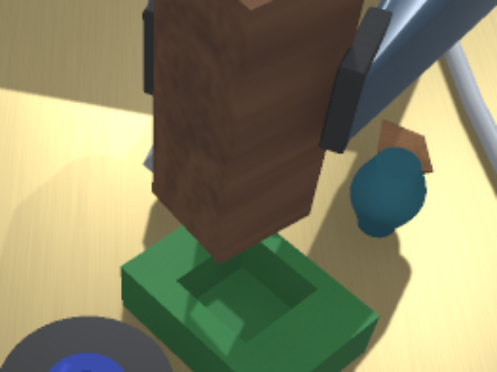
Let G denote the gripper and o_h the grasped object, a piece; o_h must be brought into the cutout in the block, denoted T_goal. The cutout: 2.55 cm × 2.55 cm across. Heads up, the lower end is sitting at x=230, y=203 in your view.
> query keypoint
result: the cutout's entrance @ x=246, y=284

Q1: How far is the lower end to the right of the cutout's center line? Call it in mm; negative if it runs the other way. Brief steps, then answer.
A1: Lower end at x=230, y=203, cutout at x=246, y=284
Gap along the axis ≈ 26.6 mm
Pushed straight in, it lands at x=220, y=281
Its miss has a component of 26.9 px to the left
Scale that way ≈ 3.94 px/mm
Offset = 26.9 / 3.94 = 6.8 mm
Final answer: -6.8
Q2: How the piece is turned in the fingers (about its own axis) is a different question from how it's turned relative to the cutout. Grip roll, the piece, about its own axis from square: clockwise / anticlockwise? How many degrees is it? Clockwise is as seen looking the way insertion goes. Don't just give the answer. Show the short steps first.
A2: Across its lower end, its midline runs from x=184, y=227 to x=274, y=180
Square in the fingers, that would run from x=209, y=242 to x=250, y=166
So it's rolled about 31° clockwise
Final answer: clockwise, 31°
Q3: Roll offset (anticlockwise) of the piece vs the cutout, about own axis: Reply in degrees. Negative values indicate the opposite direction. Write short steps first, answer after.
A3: Across its lower end, its midline runs from x=184, y=227 to x=274, y=180
Matched to the cutout, that would run from x=188, y=231 to x=270, y=177
So it's rolled about 6° clockwise
Final answer: -6
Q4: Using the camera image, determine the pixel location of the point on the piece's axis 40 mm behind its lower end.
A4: x=251, y=37
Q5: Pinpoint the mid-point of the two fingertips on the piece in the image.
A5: x=244, y=85
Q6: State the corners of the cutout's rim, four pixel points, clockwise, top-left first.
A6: x=175, y=280, x=247, y=231, x=318, y=289, x=245, y=343
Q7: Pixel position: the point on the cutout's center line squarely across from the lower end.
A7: x=260, y=207
